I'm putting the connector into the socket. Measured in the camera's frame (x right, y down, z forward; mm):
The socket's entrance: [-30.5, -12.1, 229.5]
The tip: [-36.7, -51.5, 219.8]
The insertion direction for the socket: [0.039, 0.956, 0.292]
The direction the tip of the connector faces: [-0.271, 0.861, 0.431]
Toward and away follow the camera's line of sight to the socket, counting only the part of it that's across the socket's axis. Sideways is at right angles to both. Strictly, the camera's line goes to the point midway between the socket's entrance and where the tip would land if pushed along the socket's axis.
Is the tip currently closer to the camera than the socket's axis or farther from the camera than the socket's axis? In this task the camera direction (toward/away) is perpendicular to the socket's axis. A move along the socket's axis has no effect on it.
farther
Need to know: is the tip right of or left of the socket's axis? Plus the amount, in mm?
left, 4.2 mm
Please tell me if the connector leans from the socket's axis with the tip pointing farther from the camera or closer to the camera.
farther
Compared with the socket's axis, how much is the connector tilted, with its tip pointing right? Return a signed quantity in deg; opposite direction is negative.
-16
